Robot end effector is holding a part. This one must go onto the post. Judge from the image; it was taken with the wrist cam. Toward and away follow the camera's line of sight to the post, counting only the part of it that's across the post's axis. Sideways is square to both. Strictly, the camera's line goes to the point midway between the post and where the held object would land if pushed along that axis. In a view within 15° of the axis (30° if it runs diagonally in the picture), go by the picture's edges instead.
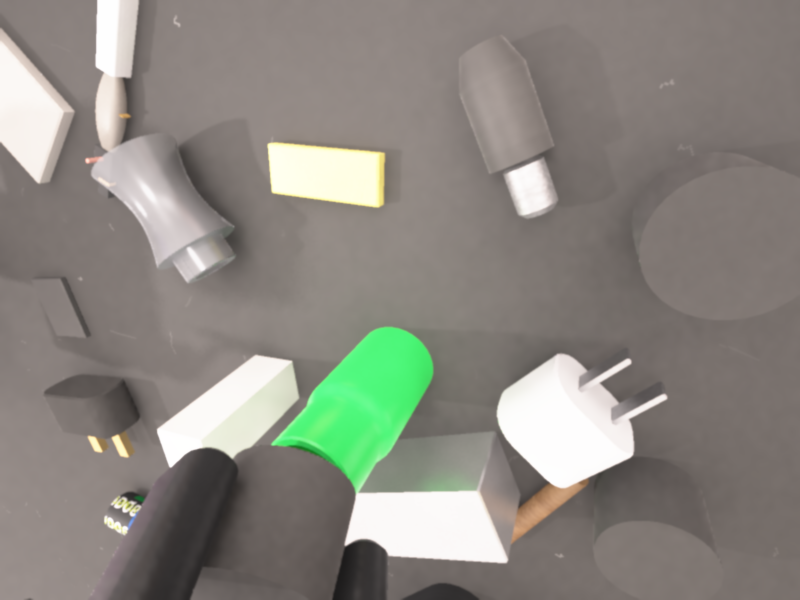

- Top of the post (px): (307, 478)
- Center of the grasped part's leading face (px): (293, 482)
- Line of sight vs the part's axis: 64°
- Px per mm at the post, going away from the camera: 2.4
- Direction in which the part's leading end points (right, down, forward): [0.16, -0.61, 0.78]
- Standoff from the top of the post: 4.9 mm
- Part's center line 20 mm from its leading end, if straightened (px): (236, 555)
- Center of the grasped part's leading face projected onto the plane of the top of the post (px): (305, 468)
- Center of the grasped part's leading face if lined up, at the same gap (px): (296, 493)
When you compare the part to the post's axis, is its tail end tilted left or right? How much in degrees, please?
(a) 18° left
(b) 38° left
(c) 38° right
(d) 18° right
d
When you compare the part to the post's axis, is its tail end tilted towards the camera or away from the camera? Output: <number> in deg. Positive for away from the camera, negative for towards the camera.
+5
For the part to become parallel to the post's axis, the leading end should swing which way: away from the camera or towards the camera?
Away
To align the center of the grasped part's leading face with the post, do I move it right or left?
Right
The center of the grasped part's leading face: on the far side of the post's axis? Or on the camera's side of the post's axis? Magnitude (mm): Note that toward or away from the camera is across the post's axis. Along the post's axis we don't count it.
Camera's side, 2.5 mm
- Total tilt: 18°
